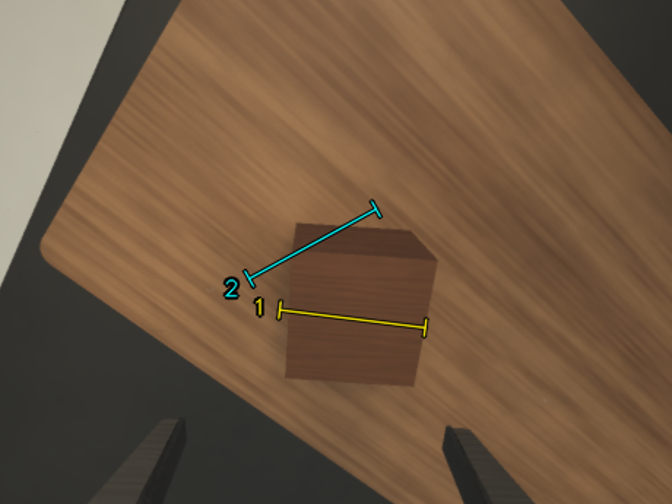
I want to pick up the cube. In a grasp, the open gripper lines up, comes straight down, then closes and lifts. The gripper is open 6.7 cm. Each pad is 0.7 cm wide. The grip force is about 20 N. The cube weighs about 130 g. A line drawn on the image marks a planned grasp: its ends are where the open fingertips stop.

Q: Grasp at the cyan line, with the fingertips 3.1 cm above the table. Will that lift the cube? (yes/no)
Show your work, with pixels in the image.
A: Open fingertips: (249, 278) and (376, 209)
Way in: clear.
The fingers overlap it by 2.9 cm from their tips.
They meet a corner or a slope.
That's too steep for friction to hold.
Answer: no
